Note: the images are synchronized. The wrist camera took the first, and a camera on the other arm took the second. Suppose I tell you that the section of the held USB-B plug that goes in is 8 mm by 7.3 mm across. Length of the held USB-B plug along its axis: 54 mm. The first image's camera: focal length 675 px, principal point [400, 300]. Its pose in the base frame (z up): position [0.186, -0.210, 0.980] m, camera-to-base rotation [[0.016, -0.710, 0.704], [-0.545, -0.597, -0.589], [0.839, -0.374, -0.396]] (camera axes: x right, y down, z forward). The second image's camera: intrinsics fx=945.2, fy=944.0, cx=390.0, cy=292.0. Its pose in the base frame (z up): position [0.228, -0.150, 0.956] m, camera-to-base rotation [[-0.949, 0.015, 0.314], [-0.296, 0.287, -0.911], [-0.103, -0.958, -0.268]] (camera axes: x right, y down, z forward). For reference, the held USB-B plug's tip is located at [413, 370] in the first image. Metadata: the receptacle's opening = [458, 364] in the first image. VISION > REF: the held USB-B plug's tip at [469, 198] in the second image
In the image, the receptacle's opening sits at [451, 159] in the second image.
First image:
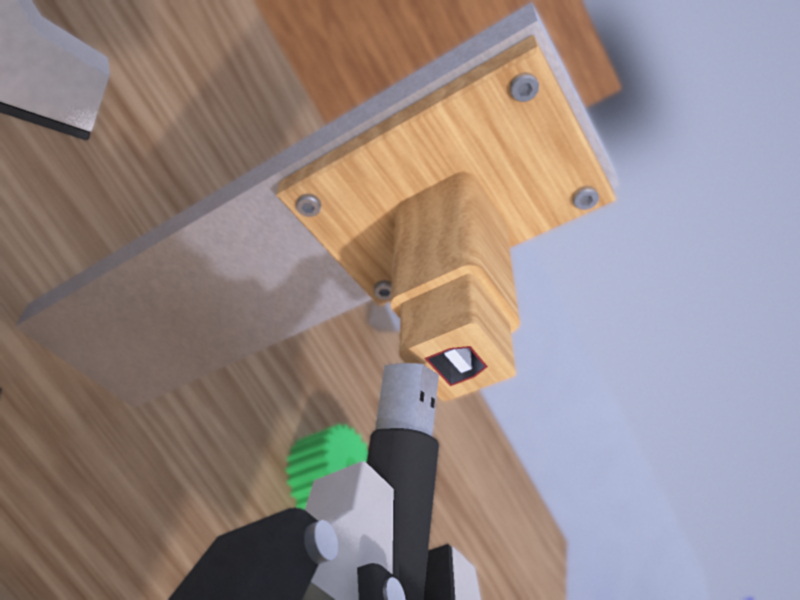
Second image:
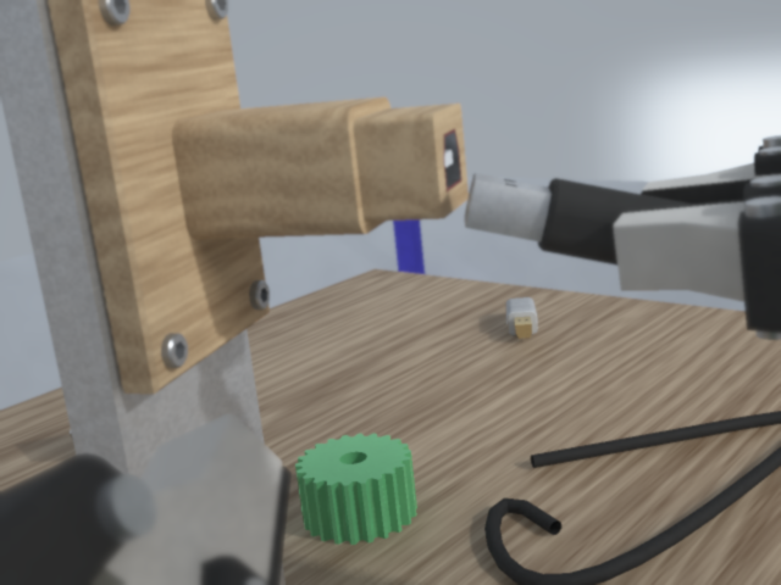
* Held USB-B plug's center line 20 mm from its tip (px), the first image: [399, 483]
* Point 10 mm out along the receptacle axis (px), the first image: [460, 408]
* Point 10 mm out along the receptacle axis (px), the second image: [513, 155]
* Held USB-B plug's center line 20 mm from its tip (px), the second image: [596, 223]
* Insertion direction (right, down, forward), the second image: [-0.94, 0.01, 0.33]
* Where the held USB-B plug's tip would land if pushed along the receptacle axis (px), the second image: [442, 200]
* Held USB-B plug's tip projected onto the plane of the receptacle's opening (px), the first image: [413, 352]

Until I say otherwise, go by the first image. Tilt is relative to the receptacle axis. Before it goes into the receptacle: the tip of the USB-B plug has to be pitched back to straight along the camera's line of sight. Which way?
Away from the lens

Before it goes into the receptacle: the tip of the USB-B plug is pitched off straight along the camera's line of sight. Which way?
Toward the lens

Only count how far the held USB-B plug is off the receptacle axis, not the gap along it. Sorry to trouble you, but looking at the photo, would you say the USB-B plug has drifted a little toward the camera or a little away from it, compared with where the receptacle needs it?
toward

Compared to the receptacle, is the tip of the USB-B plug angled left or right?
Right.

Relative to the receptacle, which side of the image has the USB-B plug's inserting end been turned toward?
Right

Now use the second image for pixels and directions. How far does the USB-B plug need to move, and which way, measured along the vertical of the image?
6 mm toward the top

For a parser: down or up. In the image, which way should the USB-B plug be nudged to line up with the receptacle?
up

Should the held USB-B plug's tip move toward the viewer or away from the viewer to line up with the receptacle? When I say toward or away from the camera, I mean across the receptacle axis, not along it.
Away

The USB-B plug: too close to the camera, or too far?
Too close
